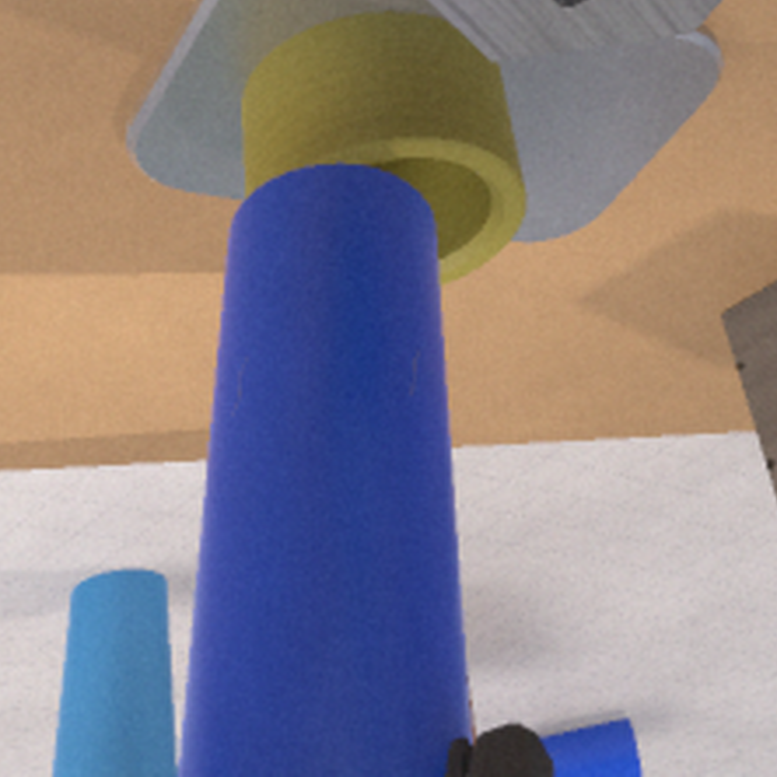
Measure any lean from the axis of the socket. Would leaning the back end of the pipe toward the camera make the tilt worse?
Yes
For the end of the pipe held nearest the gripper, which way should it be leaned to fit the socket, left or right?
right
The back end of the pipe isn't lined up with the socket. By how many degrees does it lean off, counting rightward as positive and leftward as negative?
-4°
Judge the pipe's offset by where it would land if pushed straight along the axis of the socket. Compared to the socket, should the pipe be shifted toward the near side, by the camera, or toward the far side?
Toward the far side, 8.2 mm.
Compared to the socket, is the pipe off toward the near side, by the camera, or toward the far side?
Toward the near side, 8.2 mm.
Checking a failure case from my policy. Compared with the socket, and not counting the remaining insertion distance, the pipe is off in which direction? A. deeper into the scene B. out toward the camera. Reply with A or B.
B
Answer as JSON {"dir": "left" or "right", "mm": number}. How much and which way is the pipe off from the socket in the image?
{"dir": "left", "mm": 5.3}
